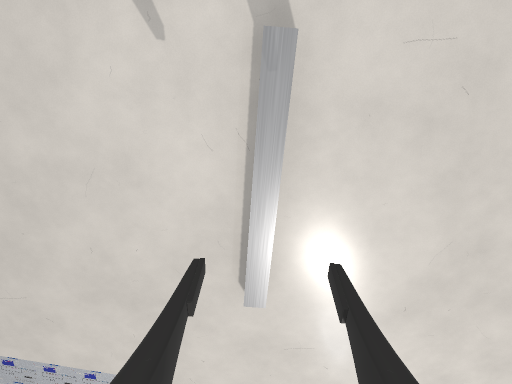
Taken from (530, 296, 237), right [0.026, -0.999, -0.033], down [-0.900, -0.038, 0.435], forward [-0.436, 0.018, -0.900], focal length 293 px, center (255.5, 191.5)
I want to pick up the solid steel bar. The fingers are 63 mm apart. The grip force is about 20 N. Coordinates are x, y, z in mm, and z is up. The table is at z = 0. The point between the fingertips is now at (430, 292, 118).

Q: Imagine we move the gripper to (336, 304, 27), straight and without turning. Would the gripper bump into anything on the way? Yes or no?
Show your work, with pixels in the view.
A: Path of the gripper's tip: (266, 266) to (249, 280)
Height above the table: 118 mm to 27 mm
Nothing is in the way.
Answer: No

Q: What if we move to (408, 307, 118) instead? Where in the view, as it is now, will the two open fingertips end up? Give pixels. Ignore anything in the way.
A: (180, 294) and (296, 299)

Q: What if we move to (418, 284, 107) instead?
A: (224, 268) and (336, 272)

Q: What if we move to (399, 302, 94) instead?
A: (198, 277) and (298, 281)

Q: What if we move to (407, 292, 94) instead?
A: (214, 267) and (315, 271)
